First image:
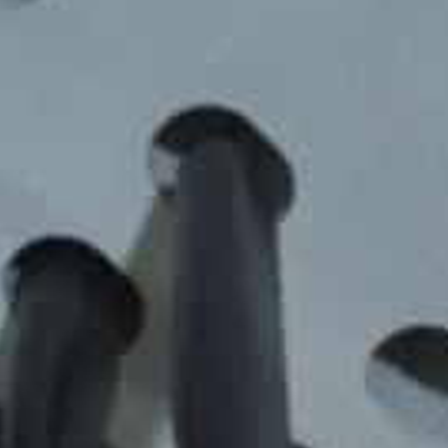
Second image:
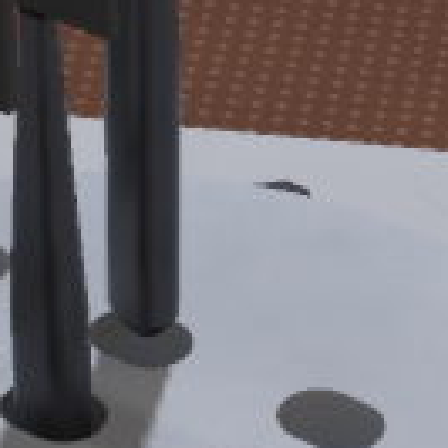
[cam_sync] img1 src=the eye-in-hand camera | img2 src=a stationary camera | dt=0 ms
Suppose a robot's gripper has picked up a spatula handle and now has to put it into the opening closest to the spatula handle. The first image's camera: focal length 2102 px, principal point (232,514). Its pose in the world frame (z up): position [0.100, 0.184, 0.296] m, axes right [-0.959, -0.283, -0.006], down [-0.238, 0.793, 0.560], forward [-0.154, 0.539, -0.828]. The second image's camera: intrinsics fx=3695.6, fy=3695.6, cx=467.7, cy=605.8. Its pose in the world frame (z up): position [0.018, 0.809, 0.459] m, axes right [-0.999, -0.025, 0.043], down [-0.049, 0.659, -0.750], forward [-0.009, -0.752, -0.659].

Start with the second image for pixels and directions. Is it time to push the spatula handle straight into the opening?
No. Roll the spatula handle 12° counterclockwise, as seen from its back end. Then guide it straight in.
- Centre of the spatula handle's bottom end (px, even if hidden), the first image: (226,179)
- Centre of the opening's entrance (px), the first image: (221,175)
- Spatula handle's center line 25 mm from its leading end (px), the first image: (228,271)
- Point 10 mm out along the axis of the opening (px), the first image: (220,211)
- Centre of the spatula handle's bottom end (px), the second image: (143,324)
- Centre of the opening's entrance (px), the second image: (140,337)
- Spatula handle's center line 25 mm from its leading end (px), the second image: (142,205)
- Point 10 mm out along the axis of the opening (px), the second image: (139,292)
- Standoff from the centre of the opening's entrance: 2.4 mm
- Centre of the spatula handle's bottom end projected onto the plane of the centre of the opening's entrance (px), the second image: (143,335)
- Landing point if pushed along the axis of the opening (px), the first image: (226,170)
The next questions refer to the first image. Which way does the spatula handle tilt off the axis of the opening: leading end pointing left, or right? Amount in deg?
1° left
